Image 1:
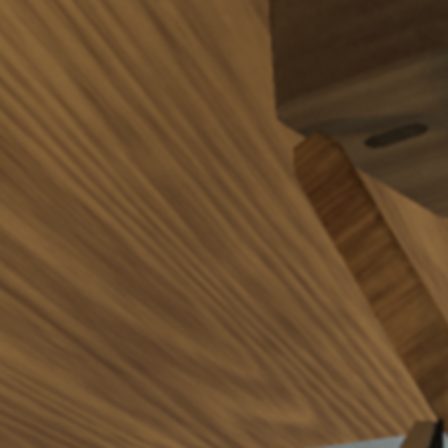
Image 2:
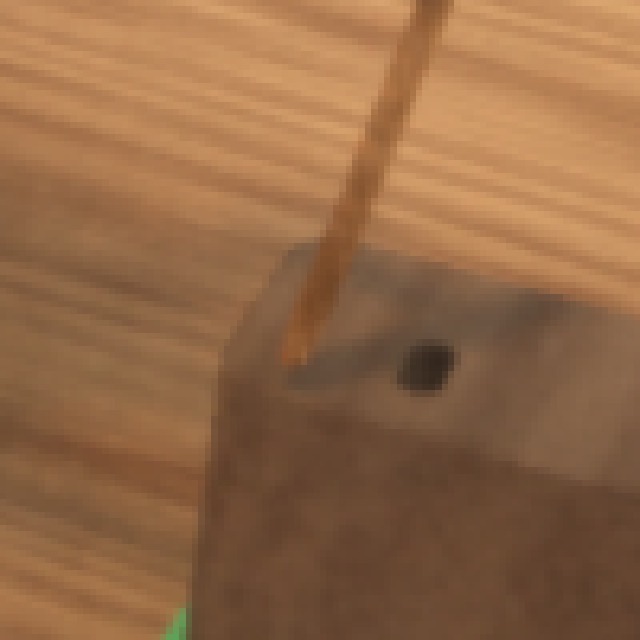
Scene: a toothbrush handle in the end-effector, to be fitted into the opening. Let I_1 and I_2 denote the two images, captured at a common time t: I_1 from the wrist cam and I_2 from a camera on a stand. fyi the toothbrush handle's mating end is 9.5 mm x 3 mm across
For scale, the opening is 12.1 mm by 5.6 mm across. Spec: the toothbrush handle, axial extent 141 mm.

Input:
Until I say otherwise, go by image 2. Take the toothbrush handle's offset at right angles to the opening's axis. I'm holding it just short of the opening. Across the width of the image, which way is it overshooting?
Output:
To the left.
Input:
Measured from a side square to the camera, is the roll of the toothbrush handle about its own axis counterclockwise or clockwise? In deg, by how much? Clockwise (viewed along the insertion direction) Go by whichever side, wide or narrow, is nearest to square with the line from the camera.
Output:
Hard to tell from this view: probably between 40.0 deg clockwise and 5.0 deg clockwise. A closer look or another angle would help.
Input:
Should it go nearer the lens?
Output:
No
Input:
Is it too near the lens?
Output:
Yes
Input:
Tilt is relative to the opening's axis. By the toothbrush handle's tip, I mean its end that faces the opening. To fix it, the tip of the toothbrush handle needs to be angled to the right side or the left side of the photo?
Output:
It needs to be angled to the right side.
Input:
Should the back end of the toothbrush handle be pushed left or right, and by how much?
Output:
Left, 12.8°
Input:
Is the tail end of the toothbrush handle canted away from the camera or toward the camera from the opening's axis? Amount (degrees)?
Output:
18.6 deg away
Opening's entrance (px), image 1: (395, 136)
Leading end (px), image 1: (306, 140)
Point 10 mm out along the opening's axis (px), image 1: (402, 189)
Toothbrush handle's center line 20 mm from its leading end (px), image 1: (363, 239)
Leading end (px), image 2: (292, 362)
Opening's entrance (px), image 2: (426, 367)
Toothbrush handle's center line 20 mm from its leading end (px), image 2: (355, 202)
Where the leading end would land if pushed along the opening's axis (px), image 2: (290, 379)
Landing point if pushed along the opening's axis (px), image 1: (305, 128)
